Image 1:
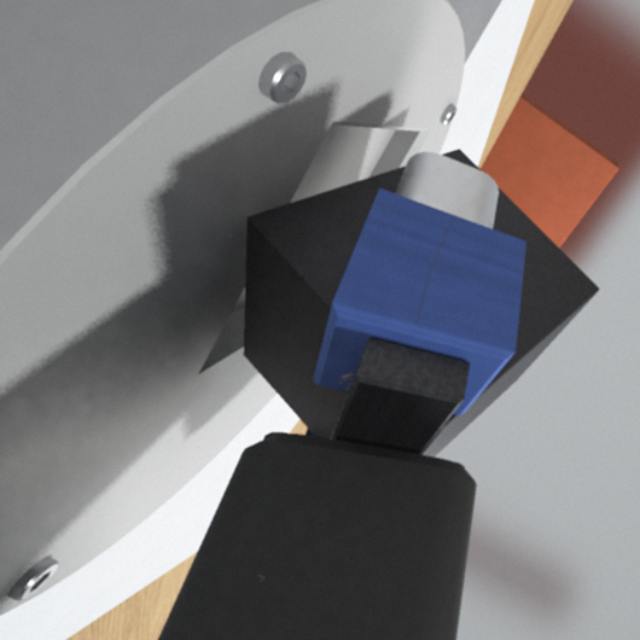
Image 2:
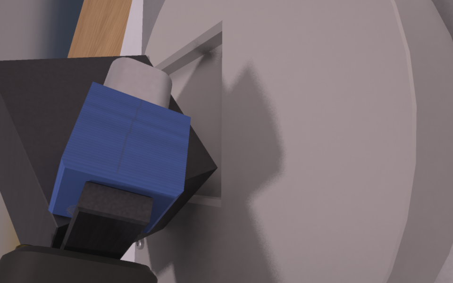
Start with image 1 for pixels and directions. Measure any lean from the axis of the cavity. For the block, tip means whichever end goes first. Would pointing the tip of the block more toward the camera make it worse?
No

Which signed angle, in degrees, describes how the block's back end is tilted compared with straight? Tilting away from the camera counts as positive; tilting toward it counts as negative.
-12°

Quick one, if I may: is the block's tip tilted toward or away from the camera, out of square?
Away

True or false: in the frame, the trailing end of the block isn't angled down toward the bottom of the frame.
False

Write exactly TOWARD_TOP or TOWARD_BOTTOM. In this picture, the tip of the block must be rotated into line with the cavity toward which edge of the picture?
TOWARD_BOTTOM

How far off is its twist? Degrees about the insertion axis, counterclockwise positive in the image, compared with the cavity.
+30

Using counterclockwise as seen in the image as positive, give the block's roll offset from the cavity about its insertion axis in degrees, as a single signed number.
30

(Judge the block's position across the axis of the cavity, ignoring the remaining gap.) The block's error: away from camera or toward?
Toward the camera.

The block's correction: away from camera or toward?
Away from the camera.
